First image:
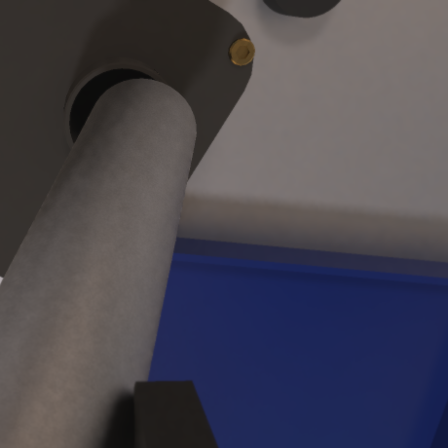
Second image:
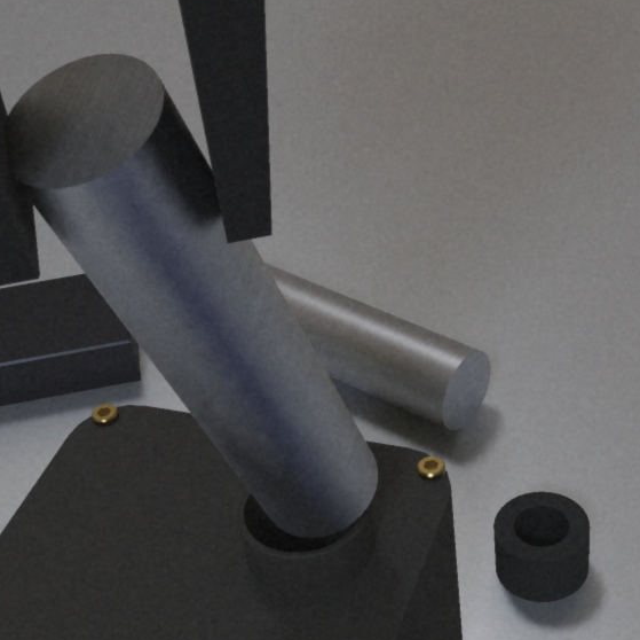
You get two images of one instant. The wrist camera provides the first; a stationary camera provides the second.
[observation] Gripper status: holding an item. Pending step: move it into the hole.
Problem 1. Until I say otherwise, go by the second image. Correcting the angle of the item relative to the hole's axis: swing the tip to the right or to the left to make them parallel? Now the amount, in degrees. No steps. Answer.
13 degrees left

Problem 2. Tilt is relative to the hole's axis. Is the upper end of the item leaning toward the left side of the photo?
Yes

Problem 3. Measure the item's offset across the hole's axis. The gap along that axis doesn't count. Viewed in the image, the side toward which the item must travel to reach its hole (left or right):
Left

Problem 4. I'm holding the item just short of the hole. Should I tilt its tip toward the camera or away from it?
Toward the camera.

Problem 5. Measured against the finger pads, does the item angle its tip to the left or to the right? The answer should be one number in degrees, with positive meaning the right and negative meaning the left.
14

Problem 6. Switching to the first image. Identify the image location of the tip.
(142, 130)

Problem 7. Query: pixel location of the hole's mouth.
(121, 122)

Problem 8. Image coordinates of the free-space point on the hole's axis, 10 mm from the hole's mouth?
(125, 132)

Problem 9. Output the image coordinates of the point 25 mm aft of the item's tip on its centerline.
(121, 189)

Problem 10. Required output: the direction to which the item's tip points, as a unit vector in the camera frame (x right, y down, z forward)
[0.23, -0.57, 0.79]

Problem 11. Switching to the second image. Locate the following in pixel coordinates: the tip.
(320, 483)

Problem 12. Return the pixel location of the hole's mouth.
(303, 507)

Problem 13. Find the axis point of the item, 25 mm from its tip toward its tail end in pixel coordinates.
(274, 413)

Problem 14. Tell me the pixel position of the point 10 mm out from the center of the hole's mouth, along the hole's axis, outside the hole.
(296, 469)

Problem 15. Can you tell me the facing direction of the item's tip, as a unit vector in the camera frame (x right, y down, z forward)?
[0.25, 0.50, 0.83]

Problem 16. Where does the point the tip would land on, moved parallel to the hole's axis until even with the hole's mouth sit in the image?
(323, 505)

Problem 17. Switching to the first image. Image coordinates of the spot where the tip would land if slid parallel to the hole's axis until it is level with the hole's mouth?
(139, 125)

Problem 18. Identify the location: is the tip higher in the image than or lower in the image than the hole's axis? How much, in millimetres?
0.6 mm lower
